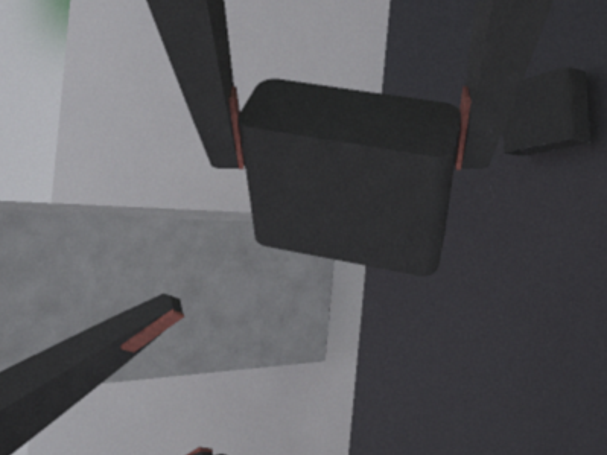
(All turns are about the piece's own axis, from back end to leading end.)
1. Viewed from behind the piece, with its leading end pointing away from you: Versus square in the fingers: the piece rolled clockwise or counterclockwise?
Clockwise
